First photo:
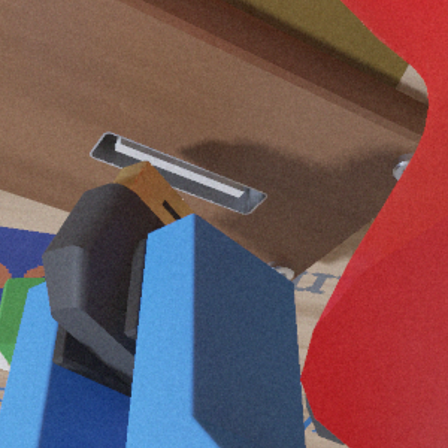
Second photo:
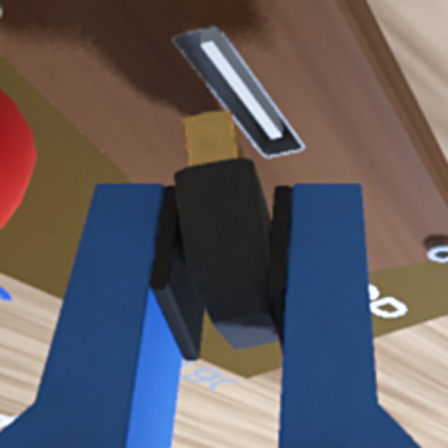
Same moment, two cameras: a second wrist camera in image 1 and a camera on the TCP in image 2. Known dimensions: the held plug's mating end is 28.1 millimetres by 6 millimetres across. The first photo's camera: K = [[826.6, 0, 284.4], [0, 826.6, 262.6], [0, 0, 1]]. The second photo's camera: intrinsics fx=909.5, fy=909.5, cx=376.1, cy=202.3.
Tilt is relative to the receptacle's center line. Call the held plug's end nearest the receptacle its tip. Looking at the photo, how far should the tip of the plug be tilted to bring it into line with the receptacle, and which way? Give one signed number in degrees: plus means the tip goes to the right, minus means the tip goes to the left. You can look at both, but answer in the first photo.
-20°
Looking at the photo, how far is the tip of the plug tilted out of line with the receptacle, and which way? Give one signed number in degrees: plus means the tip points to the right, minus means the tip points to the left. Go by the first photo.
20°
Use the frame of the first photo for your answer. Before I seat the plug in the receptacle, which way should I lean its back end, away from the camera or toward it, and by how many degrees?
Away from the camera, by 3 degrees.
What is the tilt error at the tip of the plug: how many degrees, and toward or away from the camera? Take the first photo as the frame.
3° away from the camera
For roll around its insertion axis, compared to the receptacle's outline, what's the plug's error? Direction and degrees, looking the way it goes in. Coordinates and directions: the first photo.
Clockwise 20°
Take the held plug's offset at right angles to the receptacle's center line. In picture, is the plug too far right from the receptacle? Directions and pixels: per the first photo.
Yes
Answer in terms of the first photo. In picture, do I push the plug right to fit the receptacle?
No
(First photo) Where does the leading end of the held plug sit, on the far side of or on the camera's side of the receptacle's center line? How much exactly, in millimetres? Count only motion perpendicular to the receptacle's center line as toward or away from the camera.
camera's side, 0.6 mm
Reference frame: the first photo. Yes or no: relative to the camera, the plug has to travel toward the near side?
No
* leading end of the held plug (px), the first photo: [192, 228]
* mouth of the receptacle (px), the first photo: [181, 175]
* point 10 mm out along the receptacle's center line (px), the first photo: [177, 227]
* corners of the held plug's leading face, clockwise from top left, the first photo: [120, 167], [148, 158], [259, 283], [231, 288]
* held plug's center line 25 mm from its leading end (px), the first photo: [122, 360]
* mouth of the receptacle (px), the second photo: [243, 97]
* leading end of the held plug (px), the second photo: [220, 151]
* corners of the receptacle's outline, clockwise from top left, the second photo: [172, 38], [216, 26], [304, 148], [265, 156]
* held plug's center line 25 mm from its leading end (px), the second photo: [249, 329]
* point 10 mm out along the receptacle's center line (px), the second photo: [237, 153]
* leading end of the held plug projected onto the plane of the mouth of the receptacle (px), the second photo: [227, 92]
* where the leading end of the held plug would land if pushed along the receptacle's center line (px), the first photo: [196, 174]
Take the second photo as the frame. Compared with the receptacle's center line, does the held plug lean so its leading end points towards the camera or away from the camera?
towards
